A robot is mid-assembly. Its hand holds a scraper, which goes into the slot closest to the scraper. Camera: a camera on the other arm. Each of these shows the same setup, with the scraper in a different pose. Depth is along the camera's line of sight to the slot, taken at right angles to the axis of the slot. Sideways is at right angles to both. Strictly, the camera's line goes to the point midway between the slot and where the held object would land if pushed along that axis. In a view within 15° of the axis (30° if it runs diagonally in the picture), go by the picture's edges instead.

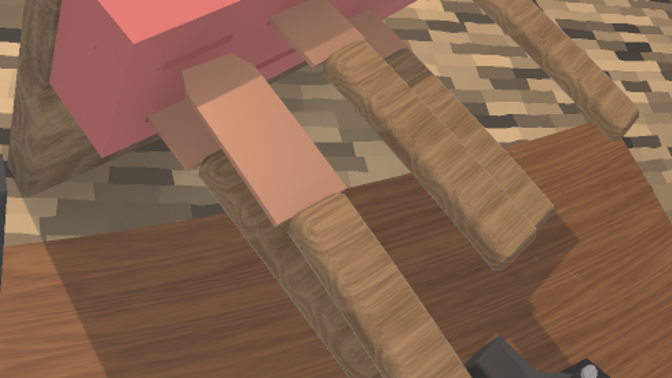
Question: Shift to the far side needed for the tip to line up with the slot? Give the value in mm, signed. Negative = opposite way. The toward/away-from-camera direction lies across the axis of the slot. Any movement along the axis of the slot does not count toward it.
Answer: -0.3

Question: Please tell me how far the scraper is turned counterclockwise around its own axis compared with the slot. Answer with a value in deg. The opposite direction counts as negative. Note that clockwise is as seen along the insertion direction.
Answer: 0.5

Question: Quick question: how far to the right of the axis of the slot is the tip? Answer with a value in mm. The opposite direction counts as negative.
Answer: -0.1

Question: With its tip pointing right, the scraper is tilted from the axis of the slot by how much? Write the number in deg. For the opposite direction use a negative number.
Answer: 3.4
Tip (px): (207, 62)

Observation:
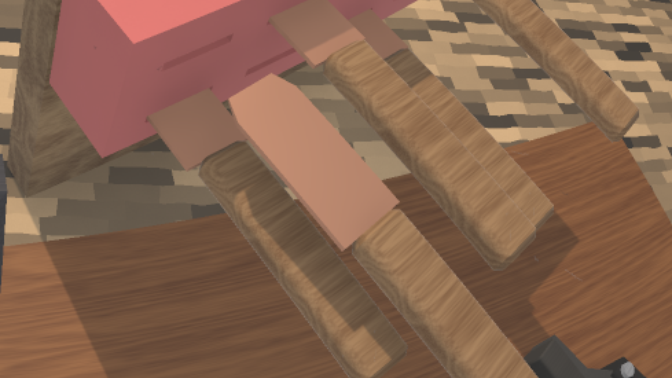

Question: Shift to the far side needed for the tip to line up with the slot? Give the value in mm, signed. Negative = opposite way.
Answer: -4.2

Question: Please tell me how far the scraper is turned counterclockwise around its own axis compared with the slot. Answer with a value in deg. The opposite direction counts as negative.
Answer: 0.0

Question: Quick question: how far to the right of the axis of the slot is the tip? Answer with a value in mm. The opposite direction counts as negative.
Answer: 4.9

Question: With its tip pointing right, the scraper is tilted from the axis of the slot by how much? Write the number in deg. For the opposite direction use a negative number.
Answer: -1.0
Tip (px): (250, 86)

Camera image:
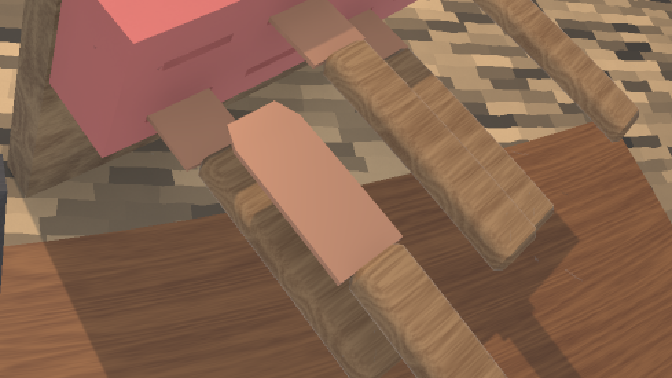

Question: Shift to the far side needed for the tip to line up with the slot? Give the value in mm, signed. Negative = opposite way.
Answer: 0.0

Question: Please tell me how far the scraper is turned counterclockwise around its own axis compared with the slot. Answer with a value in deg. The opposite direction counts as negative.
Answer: 0.0

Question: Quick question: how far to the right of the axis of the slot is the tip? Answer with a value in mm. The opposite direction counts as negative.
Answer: 0.0

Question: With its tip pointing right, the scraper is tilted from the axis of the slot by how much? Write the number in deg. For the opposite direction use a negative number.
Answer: 0.0
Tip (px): (251, 113)

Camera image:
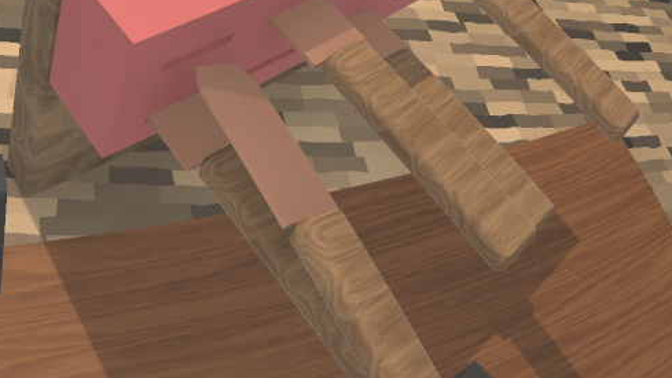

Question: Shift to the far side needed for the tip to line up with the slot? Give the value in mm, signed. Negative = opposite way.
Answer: -2.0

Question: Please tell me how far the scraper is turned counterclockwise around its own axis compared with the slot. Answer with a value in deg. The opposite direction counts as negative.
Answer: -20.7

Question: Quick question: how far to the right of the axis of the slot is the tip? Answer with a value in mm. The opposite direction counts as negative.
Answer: 1.2

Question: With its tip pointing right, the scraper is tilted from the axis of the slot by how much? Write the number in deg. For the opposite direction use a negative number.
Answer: 6.9
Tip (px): (215, 65)

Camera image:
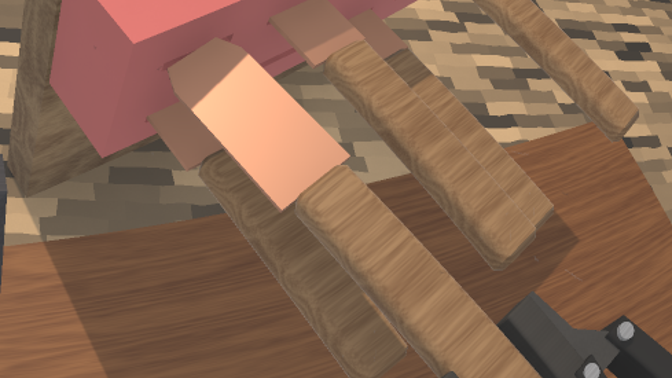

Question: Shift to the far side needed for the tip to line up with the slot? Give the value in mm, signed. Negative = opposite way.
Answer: 3.6

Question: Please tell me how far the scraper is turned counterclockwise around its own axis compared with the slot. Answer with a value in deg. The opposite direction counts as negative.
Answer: 13.2

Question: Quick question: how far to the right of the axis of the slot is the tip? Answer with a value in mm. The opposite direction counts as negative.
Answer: -1.8

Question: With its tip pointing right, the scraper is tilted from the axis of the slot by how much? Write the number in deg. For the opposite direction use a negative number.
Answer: -3.3
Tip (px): (191, 53)
